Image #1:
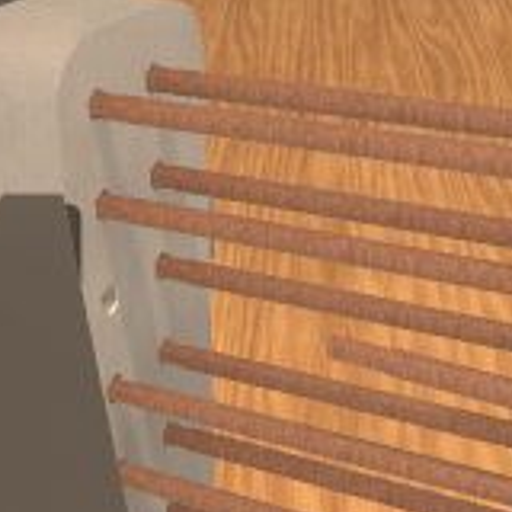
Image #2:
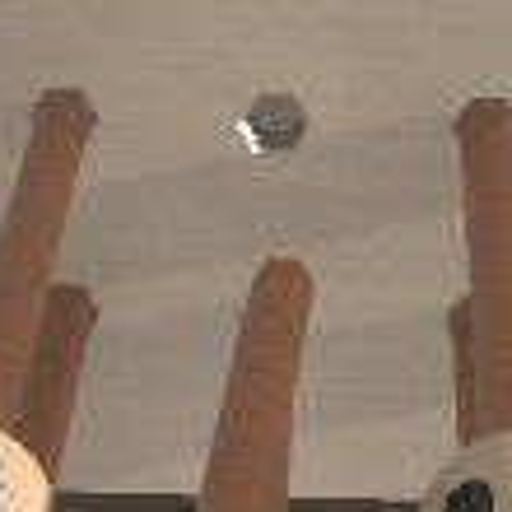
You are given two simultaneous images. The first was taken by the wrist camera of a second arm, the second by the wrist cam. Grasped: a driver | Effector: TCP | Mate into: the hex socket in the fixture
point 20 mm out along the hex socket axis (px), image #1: (208, 322)
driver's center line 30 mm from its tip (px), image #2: (246, 453)
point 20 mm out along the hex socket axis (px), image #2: (267, 203)
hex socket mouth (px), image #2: (275, 124)
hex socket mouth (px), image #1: (110, 300)
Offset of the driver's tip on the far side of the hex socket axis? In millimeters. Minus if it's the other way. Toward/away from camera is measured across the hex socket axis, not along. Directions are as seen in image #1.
-3.0
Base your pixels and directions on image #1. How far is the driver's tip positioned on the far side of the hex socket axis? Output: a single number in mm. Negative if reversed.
-3.0
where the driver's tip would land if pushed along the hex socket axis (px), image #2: (298, 96)
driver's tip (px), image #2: (283, 282)
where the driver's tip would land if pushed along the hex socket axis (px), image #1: (101, 295)
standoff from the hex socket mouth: 43.8 mm
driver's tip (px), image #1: (330, 345)
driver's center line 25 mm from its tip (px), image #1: (482, 386)
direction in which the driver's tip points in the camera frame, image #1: [-0.84, -0.24, 0.49]
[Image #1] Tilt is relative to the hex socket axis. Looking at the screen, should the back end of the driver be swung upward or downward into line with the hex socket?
upward
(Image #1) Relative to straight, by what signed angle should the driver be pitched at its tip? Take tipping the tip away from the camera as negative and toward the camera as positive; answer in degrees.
-2°
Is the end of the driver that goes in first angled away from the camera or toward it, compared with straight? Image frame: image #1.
toward
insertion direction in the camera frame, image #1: [-0.83, -0.20, 0.52]
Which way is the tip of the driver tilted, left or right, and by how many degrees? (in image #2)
Right, 3 degrees
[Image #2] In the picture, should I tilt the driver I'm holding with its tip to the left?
Yes
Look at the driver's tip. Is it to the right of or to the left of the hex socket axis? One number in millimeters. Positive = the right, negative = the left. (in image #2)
1.7
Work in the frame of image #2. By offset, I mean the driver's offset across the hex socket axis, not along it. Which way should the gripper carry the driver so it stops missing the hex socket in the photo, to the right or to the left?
It should carry it to the left.
